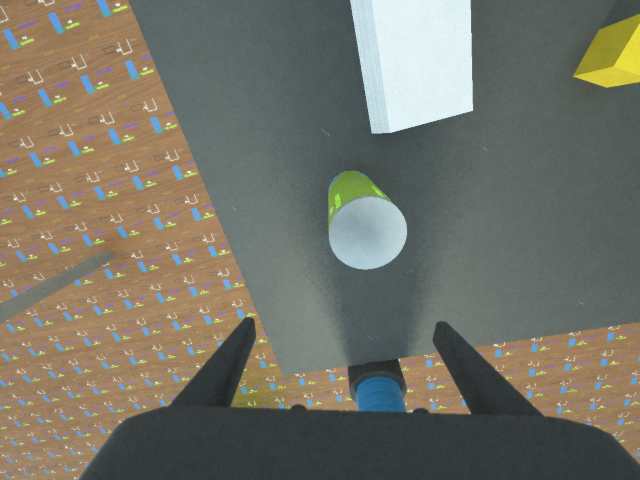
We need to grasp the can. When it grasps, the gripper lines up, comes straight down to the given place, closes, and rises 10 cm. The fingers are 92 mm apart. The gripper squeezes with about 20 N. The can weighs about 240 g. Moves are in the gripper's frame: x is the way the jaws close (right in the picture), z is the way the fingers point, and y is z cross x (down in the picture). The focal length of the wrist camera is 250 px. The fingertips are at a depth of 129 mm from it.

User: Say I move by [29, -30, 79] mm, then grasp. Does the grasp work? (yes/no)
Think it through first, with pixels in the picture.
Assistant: Open fingertips: [316, 224] and [438, 225]
Their height above the table: 113 mm
Way in: clear.
The fingers overlap it by 21 mm from their tips.
Width at the pads: 54 mm
Once gripped, the pads press on it head-on.
Weight: about 240 g
Center of mass: [356, 208], 1 mm horizontally from the middle of where it's gripped
The pads can hold that.
Answer: yes
